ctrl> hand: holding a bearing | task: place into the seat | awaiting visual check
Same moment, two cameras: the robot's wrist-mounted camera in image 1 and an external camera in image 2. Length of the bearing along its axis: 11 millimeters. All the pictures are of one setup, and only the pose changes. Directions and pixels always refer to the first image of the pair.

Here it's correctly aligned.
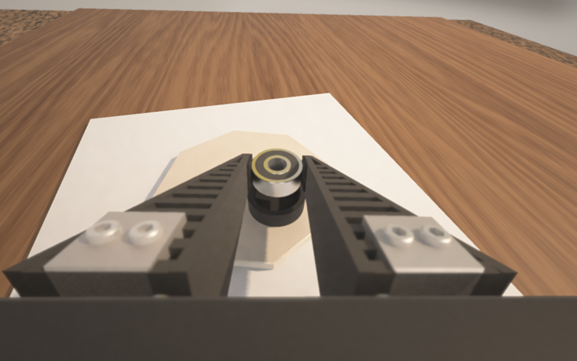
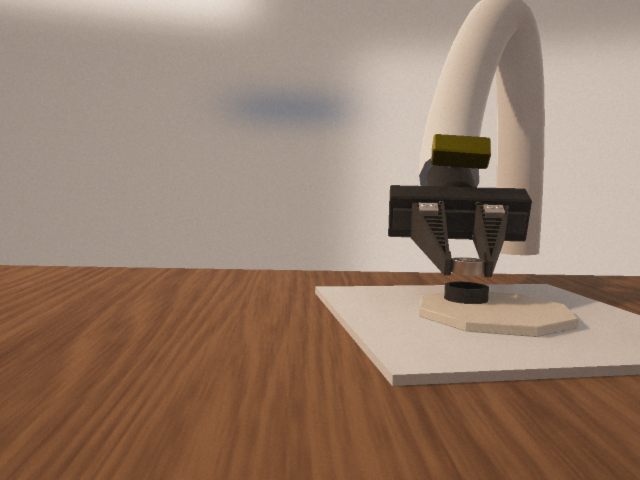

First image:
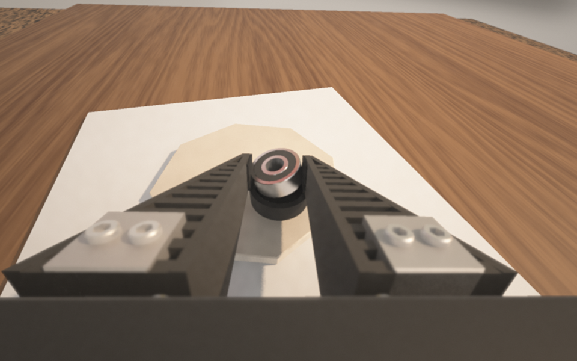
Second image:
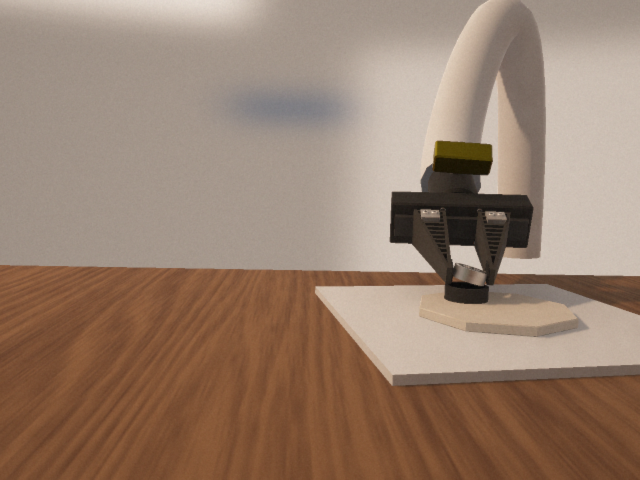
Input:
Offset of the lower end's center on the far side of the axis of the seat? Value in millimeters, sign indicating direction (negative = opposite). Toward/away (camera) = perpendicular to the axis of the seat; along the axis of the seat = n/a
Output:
0.0
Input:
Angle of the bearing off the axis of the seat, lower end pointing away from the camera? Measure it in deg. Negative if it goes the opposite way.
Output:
1
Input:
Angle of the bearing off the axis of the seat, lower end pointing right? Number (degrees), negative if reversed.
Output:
15
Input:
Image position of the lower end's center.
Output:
(279, 178)
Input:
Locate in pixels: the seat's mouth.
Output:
(279, 183)
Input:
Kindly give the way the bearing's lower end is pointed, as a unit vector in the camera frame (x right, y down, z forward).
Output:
[0.21, 0.66, 0.72]

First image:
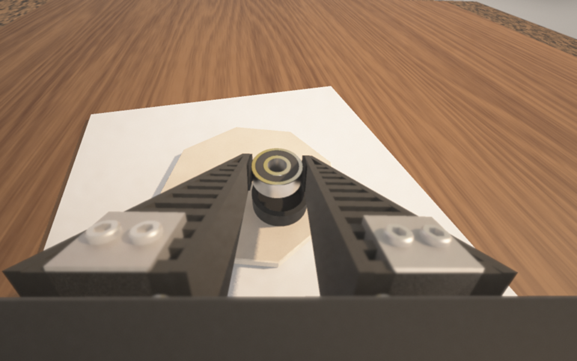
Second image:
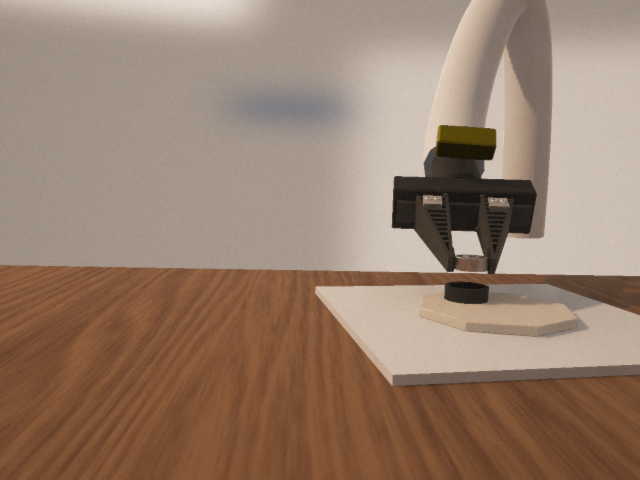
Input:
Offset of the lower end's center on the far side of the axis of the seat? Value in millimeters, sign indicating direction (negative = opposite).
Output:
-1.1
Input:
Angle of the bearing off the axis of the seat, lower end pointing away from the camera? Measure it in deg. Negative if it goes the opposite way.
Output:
0
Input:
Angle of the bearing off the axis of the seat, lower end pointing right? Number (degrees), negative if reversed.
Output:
0
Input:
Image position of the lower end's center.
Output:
(276, 178)
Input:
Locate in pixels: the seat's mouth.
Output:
(280, 191)
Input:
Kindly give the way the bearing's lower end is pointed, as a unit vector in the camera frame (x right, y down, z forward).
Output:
[-0.06, 0.65, 0.76]

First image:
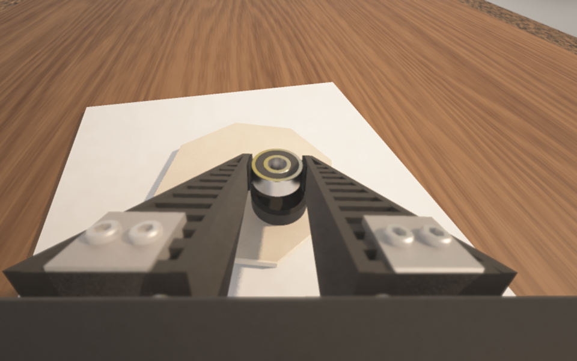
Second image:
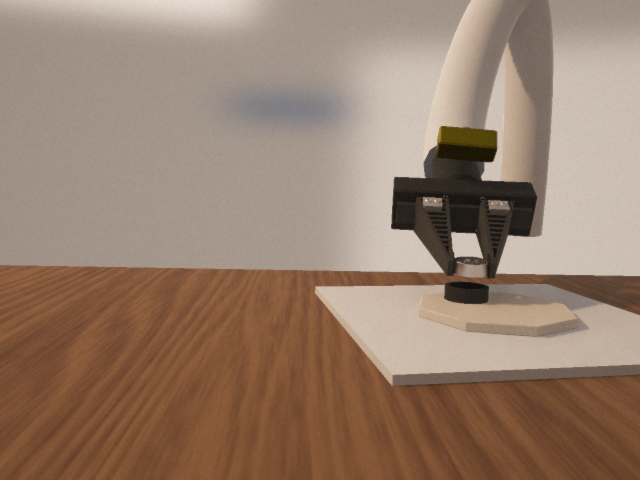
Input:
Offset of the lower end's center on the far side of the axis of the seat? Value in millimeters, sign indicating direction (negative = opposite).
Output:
0.0
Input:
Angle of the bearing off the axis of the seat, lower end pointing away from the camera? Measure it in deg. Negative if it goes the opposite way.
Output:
-6
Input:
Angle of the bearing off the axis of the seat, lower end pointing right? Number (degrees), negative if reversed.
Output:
1
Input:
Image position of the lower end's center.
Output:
(276, 178)
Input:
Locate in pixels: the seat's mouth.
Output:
(280, 189)
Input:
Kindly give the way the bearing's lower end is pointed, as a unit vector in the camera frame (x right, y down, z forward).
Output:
[-0.06, 0.72, 0.70]

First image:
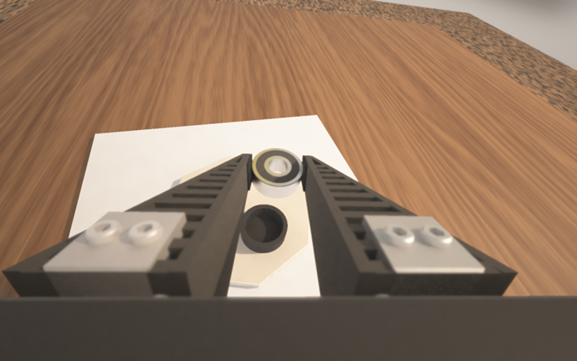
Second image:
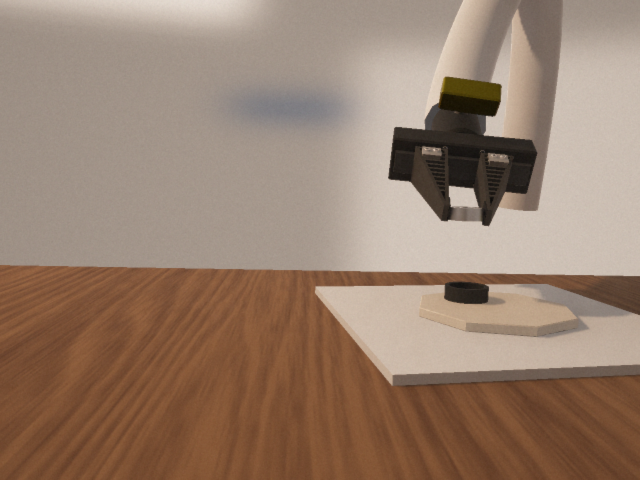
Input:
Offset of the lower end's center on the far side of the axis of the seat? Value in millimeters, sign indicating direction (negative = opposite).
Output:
1.1
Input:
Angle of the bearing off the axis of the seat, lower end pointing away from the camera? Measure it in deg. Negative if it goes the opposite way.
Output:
0
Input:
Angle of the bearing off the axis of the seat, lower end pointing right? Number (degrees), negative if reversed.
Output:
0
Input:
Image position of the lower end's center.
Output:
(276, 178)
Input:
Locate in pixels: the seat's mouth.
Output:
(264, 224)
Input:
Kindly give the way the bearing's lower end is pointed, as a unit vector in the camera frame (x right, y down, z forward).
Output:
[-0.13, 0.62, 0.78]

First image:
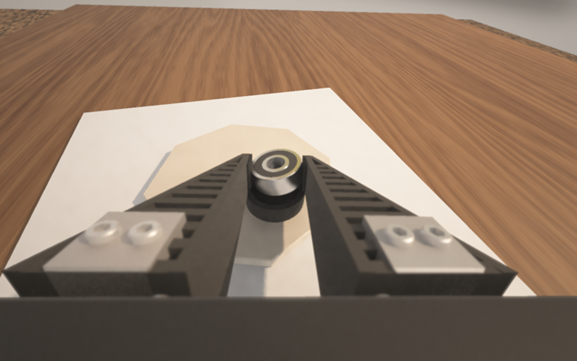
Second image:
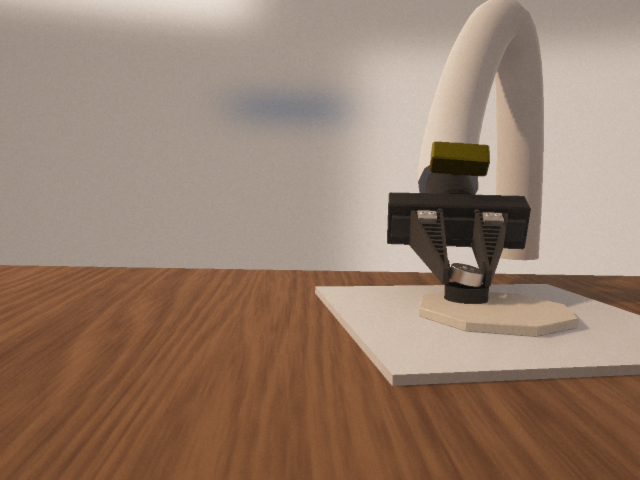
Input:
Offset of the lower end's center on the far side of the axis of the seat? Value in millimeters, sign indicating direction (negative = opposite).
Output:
1.3
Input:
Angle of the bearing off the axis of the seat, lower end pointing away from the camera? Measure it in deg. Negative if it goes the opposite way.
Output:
-5
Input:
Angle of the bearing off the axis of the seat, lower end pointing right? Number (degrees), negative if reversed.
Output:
10
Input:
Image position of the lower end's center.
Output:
(278, 177)
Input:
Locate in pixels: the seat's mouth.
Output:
(275, 184)
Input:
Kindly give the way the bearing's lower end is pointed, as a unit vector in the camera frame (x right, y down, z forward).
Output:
[0.13, 0.74, 0.66]
